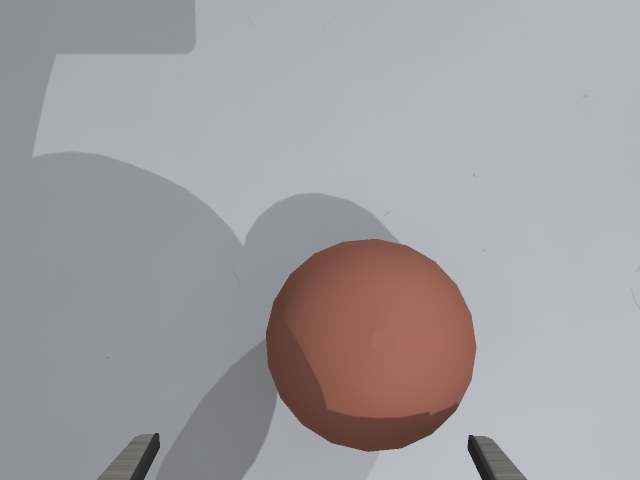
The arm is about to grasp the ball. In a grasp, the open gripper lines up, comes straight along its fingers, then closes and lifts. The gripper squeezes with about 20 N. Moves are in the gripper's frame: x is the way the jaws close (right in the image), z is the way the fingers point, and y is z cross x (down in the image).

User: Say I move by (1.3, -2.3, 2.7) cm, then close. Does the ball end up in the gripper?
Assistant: Yes.

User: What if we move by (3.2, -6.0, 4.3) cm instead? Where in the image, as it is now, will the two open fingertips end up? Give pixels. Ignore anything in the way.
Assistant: (289, 190) and (538, 193)

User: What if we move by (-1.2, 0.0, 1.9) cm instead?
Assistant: (141, 397) and (408, 399)

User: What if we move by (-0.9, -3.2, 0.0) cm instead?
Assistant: (112, 327) and (440, 330)

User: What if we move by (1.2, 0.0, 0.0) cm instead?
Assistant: (205, 440) and (512, 441)
